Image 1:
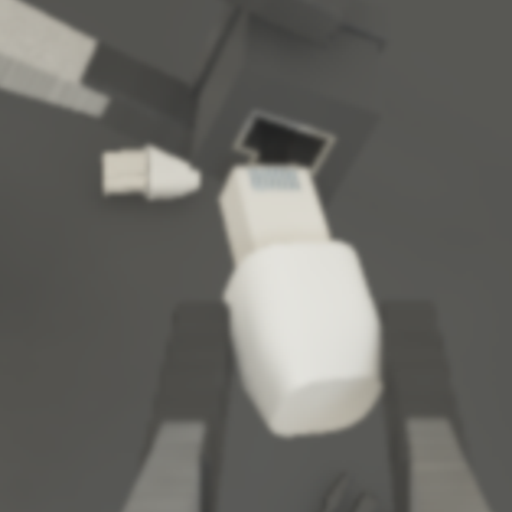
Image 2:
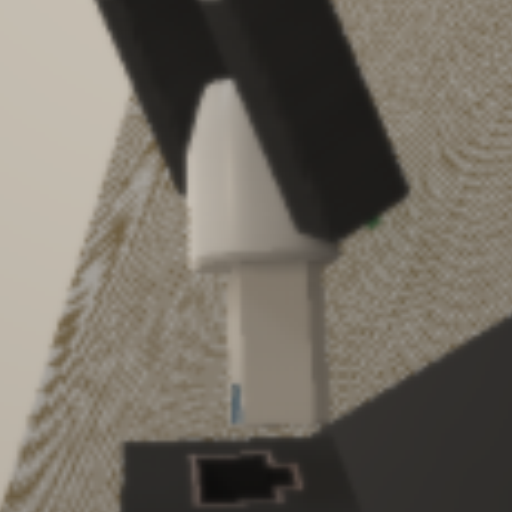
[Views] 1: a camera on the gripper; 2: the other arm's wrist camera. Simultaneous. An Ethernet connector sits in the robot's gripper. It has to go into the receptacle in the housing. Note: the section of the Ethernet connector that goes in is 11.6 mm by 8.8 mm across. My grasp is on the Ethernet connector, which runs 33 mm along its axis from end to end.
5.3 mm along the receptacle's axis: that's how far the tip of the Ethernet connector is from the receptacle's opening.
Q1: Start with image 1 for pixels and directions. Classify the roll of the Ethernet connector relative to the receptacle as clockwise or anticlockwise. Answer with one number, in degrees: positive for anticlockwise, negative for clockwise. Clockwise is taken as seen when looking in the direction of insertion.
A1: +3.3
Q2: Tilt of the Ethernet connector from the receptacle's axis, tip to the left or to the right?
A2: left
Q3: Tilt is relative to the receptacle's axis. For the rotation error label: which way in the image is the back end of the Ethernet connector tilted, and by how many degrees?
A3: Right, 17.1°
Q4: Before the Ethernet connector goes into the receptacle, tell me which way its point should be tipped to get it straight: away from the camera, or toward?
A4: Away
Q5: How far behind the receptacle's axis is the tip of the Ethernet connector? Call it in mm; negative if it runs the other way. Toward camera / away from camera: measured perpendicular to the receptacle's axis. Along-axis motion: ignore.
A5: +3
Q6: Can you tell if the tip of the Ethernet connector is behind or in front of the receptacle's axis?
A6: behind
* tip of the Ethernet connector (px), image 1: x=263, y=182
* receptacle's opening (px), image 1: x=284, y=142
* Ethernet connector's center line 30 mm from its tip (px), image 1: x=320, y=383
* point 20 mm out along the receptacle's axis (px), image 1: x=278, y=255
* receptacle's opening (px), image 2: x=234, y=478
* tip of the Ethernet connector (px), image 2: x=271, y=427
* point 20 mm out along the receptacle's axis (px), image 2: x=233, y=269
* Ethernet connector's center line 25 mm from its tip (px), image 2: x=260, y=166
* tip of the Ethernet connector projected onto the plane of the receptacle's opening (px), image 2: x=271, y=483
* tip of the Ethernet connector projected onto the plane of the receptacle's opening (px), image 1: x=265, y=154
